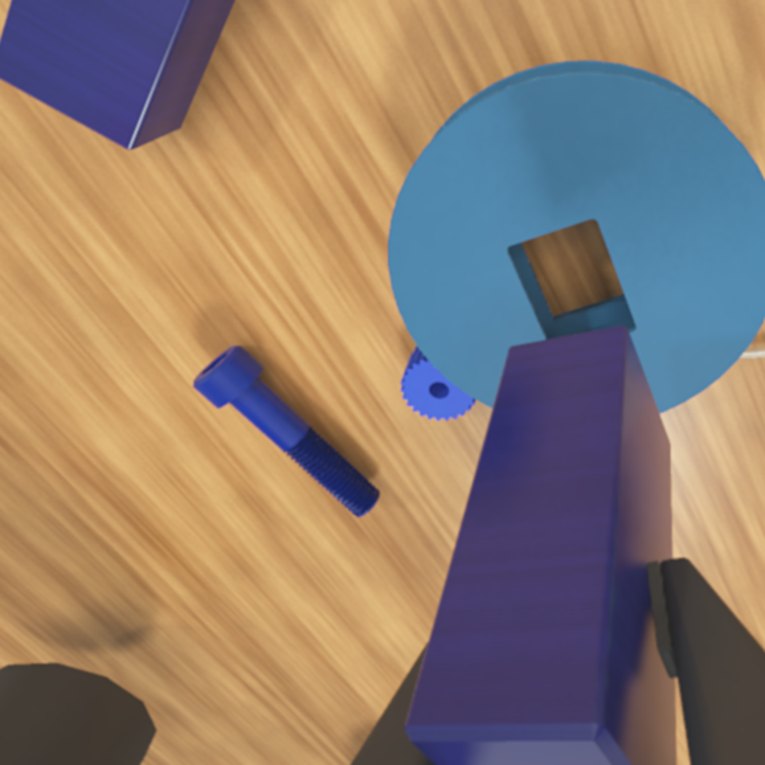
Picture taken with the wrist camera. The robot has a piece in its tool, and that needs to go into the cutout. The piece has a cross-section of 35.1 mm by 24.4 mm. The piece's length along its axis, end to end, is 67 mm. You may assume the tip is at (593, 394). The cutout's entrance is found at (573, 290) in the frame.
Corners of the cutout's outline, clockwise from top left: (505, 247), (596, 217), (637, 330), (553, 356)
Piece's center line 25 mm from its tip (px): (581, 500)
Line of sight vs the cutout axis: 27.9°
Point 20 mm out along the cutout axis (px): (574, 329)
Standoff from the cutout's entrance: 43.2 mm
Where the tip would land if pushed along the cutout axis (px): (587, 295)
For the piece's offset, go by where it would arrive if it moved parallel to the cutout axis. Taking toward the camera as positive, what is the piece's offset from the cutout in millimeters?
-1.6 mm
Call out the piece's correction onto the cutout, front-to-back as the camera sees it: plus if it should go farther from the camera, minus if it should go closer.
-1.6 mm
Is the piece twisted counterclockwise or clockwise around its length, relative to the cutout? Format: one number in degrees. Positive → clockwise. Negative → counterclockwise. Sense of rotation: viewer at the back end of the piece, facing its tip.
1.4
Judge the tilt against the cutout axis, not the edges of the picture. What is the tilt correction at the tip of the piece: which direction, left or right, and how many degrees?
Left, 6.8°
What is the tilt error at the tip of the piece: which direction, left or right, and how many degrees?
Right, 6.8°
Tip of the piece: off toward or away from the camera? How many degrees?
Toward, 9.5°
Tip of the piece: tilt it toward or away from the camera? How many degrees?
Away, 9.5°
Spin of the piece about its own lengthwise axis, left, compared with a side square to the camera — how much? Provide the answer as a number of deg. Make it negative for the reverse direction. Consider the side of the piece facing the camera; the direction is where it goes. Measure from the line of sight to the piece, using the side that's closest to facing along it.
22.2
